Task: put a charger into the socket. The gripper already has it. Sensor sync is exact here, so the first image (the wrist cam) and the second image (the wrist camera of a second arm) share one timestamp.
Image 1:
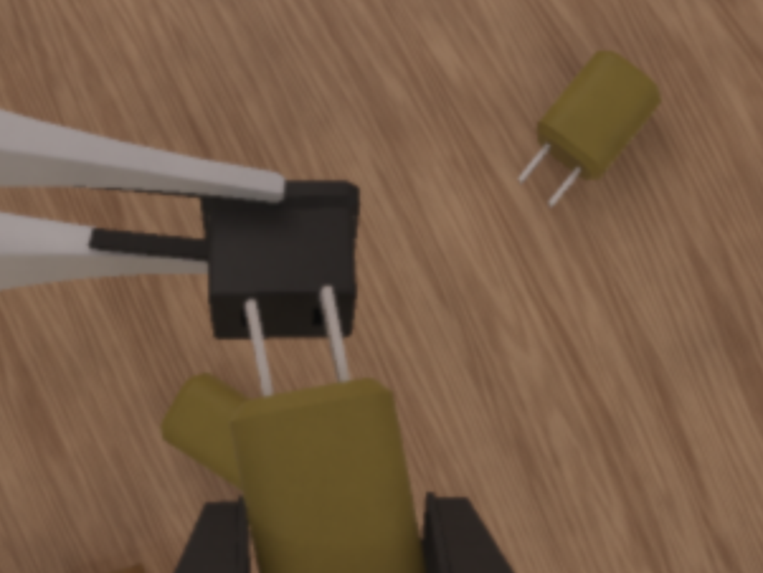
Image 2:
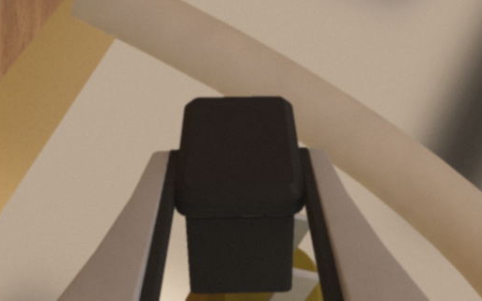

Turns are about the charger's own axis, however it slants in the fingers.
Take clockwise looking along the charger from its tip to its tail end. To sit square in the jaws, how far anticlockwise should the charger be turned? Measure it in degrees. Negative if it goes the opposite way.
-2
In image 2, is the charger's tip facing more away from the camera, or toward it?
toward
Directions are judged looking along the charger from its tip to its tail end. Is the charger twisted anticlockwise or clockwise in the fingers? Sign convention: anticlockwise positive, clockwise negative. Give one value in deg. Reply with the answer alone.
2
